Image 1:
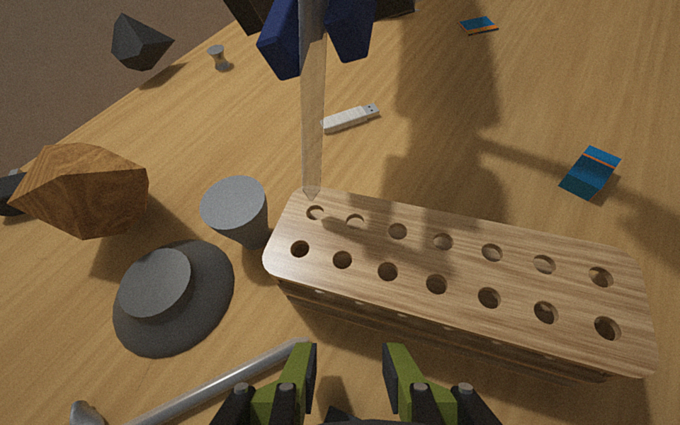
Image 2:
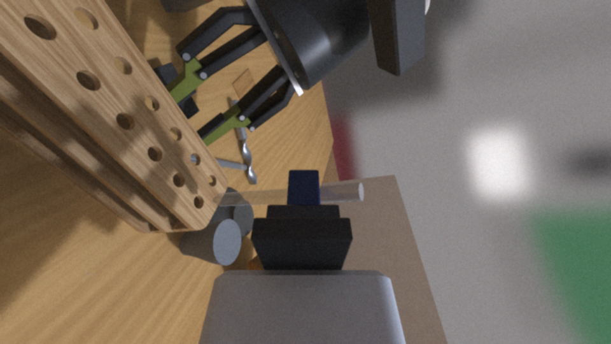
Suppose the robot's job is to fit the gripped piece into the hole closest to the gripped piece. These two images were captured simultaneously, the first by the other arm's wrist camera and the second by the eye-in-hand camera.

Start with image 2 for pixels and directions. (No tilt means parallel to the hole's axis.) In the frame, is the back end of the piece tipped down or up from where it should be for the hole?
down
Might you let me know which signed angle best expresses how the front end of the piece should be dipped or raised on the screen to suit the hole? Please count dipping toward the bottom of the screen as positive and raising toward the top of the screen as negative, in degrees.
+2°
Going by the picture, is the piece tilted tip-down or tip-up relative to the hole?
tip-up
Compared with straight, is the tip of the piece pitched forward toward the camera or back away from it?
The tip is pitched back away from the camera.
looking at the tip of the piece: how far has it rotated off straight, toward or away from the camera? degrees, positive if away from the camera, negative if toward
+12°
